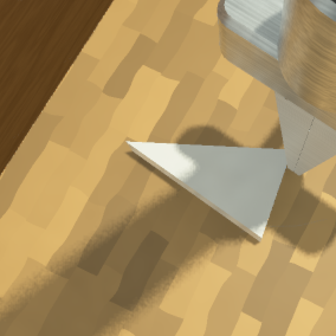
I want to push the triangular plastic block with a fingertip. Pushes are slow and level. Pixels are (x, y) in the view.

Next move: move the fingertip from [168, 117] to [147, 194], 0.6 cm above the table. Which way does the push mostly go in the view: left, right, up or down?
down

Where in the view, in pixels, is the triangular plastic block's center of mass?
[226, 179]

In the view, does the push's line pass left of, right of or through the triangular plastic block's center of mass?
Left of it

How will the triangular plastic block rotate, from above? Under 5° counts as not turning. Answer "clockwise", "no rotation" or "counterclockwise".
counterclockwise
